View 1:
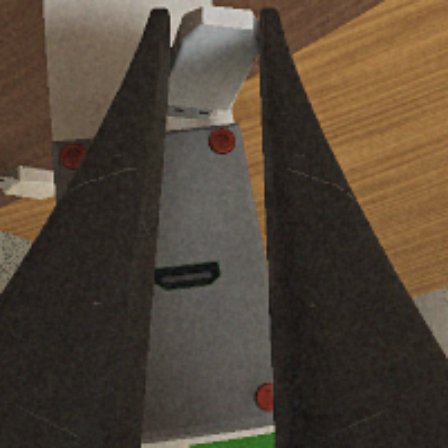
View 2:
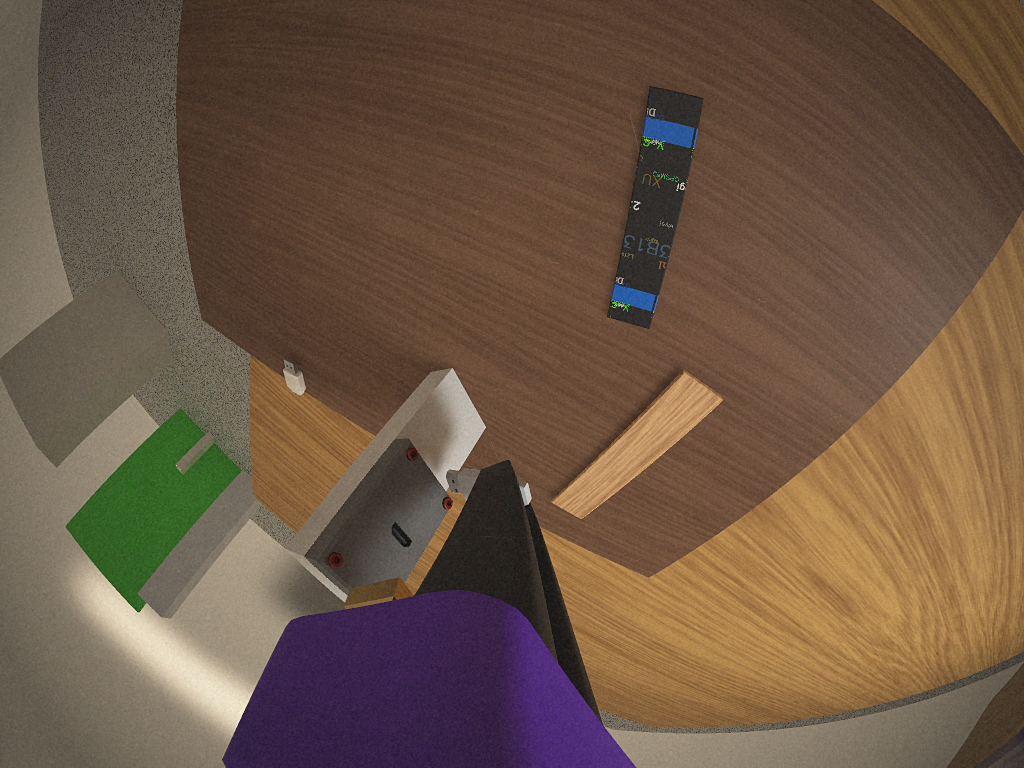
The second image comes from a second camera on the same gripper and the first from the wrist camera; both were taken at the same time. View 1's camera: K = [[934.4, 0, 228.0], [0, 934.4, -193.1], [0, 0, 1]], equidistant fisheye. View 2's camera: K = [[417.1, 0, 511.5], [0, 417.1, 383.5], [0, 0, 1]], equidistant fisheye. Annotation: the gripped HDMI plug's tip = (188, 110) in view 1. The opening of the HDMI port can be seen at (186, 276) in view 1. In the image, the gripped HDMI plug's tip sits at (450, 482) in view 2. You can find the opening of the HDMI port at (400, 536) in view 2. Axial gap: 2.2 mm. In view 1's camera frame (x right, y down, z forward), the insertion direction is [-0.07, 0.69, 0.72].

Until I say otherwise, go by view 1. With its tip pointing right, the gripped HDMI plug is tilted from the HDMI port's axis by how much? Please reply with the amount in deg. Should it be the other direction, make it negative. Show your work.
Tip at (188, 110)
30 mm back along its center line: (213, 52)
If it were straight, that would be at (192, 52)
The difference has a component of 20.5 px right
At about 4.56 px/mm, that's 20.5 / 4.56 = 4.5 mm
Its back end leans asin(4.5 / 30) = 9° that way, so its tip points left
=> -9
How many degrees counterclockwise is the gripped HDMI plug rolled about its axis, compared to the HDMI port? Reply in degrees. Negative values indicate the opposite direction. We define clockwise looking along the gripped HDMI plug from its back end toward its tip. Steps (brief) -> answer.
Across its tip, its midline runs from (160, 107) to (216, 113)
Matched to the HDMI port, that would run from (160, 112) to (215, 109)
So it's rolled about 9° clockwise
=> -9
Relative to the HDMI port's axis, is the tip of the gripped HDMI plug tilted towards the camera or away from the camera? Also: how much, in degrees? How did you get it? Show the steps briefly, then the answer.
Tip at (188, 110)
30 mm back along its center line: (213, 52)
If it were straight, that would be at (192, 52)
The difference has a component of 3.1 px away from the camera
At about 3.94 px/mm, that's 3.1 / 3.94 = 0.8 mm
Its back end leans asin(0.8 / 30) = 2° that way, so its tip points towards the camera
=> Towards, 2°
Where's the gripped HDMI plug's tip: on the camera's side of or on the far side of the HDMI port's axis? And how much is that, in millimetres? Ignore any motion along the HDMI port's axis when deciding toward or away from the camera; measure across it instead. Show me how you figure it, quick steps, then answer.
View 1: tip at (188, 110), HDMI port at (186, 276)
View 2: tip at (450, 482), HDMI port at (400, 536)
Let g be the gap along the axis, d the offset away from view 1's camera, and s the offset to the right in view 1
s ≈ -3.2 mm
In view 1 it looks 41.0 mm out along the axis: 0.26 g + 0.96 d + 0.03 s = 41.0
In view 2 it looks 21.0 mm out along the axis: 0.68 g + 0.51 d + 0.53 s = 21.0
Solving: g = 1.6 mm, d = 42.4 mm
=> Far side, 42.4 mm
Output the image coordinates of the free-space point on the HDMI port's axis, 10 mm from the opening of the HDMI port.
(188, 264)
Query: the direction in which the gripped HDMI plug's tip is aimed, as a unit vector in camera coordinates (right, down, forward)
[-0.22, 0.69, 0.69]
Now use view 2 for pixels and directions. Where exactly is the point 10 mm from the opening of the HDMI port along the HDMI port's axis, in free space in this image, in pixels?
(415, 538)
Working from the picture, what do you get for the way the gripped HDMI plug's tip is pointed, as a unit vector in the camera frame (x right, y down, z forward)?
[-0.89, -0.01, 0.46]
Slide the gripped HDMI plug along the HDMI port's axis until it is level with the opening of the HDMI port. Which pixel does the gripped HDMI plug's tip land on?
(447, 482)
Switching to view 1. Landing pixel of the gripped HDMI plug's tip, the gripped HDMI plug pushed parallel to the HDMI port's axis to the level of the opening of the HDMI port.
(187, 114)
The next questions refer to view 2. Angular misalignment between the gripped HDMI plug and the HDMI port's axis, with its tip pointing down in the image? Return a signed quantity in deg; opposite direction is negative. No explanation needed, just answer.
-6
